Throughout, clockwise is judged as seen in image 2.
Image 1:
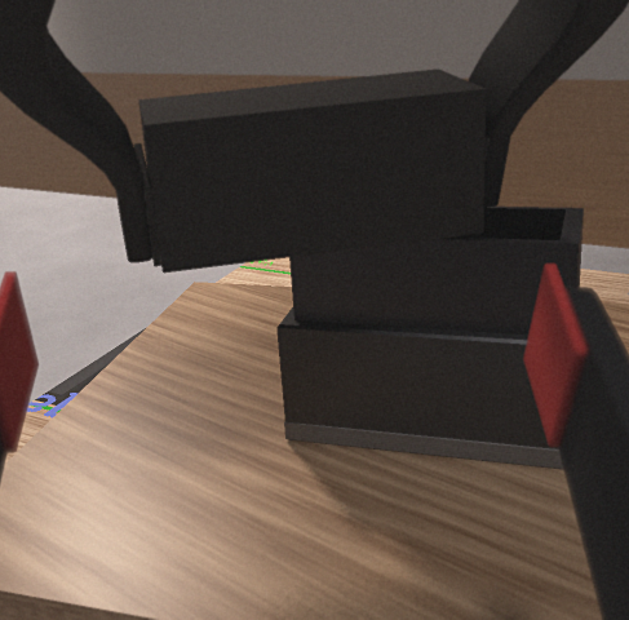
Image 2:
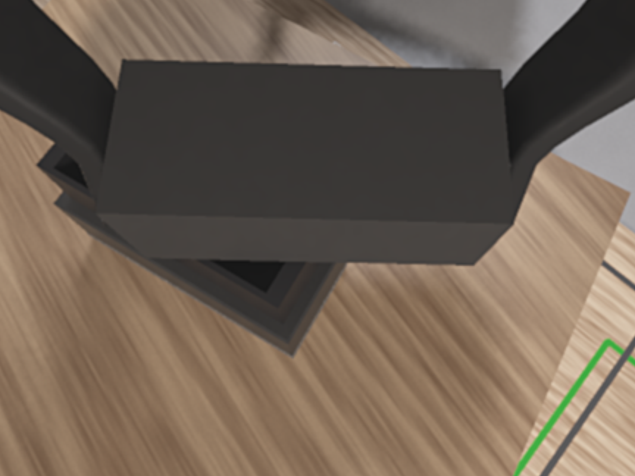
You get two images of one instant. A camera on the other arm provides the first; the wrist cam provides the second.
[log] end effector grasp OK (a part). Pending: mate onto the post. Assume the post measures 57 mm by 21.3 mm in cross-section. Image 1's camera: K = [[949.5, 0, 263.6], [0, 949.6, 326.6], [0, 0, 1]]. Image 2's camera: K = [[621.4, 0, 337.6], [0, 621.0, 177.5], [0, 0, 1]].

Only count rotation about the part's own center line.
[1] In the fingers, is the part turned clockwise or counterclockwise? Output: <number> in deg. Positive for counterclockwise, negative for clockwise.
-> -2

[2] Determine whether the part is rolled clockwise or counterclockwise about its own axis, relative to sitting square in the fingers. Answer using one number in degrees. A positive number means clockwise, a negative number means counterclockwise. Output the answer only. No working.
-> 2
